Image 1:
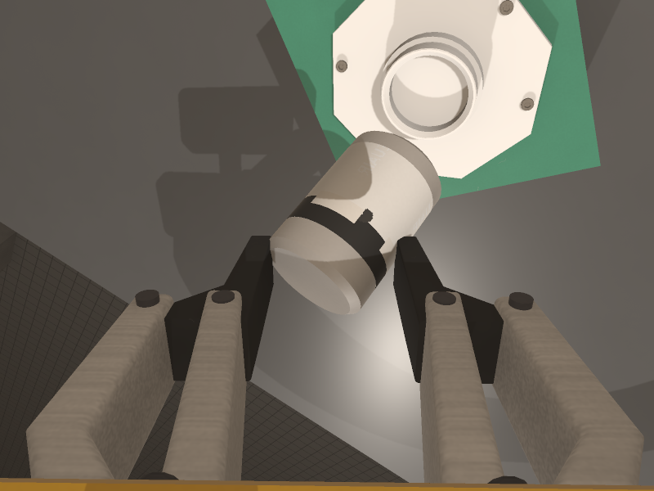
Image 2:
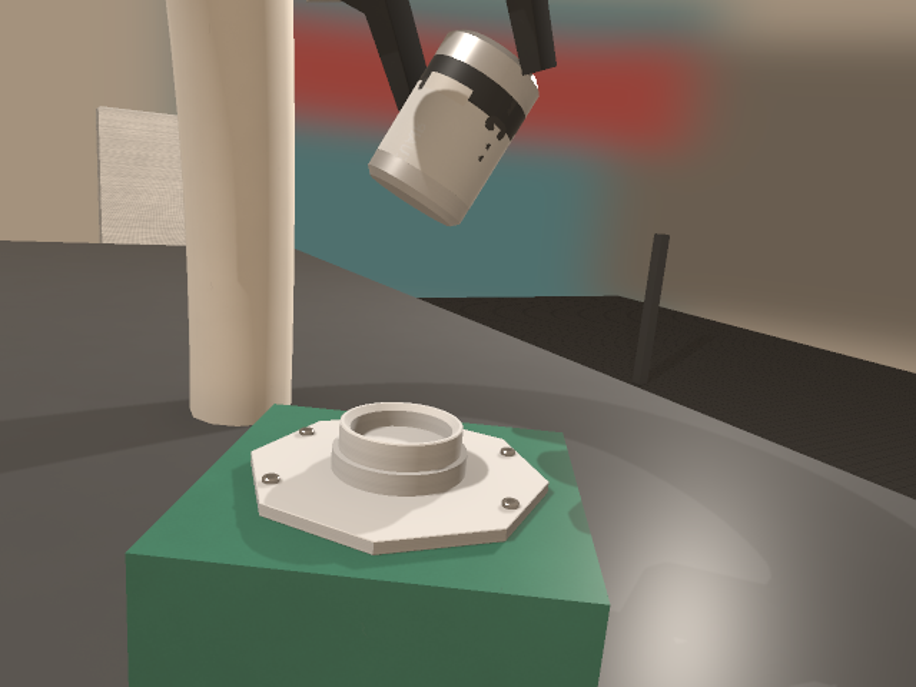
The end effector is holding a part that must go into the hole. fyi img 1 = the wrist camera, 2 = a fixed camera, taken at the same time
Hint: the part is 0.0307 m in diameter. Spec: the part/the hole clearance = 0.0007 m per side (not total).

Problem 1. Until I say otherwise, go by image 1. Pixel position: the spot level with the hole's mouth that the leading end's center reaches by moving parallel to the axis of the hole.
[428, 85]
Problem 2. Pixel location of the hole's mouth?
[427, 97]
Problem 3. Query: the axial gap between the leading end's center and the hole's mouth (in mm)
67.9
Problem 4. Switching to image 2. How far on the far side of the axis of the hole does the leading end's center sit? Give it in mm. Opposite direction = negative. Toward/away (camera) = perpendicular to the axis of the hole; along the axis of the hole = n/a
-4.1
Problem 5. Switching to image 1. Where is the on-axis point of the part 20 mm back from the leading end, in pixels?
[362, 214]
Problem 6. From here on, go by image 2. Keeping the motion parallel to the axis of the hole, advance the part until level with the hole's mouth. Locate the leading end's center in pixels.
[394, 425]
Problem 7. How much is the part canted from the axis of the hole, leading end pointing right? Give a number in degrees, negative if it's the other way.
-28
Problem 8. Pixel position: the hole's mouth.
[402, 421]
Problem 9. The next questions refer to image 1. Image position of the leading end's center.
[398, 167]
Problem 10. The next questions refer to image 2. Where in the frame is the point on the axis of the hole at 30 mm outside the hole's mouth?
[409, 328]
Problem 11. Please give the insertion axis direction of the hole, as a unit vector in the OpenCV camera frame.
[-0.09, 0.97, 0.23]
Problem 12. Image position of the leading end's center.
[410, 201]
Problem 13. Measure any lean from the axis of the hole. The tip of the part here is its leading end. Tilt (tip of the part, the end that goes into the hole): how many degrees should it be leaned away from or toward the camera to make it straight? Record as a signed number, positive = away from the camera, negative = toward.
7°
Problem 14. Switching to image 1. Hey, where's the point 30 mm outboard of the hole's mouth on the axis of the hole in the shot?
[416, 128]
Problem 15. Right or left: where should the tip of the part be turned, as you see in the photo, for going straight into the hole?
left
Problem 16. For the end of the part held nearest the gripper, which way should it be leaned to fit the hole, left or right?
right
